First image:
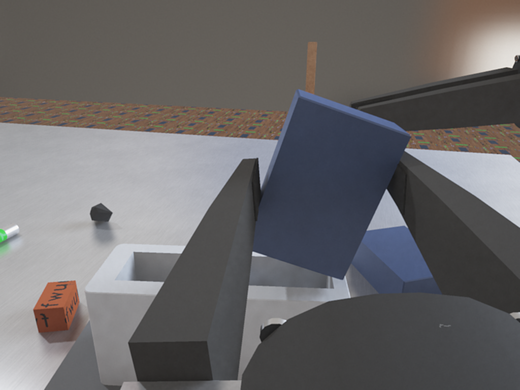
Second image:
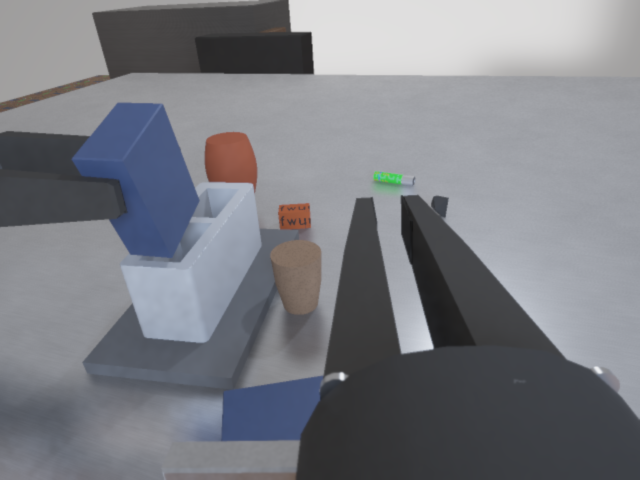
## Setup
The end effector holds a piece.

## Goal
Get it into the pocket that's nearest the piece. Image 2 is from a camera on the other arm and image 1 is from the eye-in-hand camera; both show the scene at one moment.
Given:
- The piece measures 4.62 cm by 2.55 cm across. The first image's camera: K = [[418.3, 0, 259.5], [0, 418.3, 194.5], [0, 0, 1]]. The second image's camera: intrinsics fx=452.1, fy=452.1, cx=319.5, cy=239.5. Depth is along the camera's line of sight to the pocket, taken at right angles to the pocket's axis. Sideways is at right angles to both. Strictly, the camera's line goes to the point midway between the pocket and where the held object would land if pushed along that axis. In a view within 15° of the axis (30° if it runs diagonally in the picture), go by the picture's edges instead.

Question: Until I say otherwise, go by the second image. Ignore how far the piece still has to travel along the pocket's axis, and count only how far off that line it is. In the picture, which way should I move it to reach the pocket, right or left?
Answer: right
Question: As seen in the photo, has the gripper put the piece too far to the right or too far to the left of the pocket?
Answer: It has put it too far to the left.
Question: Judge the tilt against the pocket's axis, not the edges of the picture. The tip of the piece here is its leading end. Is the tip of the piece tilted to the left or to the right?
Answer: The tip is tilted to the right.
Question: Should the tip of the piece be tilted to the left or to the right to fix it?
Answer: The tip should be tilted to the left.
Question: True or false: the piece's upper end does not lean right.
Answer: true
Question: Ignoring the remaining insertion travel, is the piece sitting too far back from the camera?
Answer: No.
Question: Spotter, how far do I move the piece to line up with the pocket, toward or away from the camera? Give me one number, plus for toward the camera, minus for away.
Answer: -2.9 mm
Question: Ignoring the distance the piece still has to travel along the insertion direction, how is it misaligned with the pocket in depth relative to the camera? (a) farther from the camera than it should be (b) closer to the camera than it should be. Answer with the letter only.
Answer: b
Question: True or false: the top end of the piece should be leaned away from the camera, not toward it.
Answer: True
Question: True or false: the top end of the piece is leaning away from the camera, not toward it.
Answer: False
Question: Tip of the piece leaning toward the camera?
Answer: No
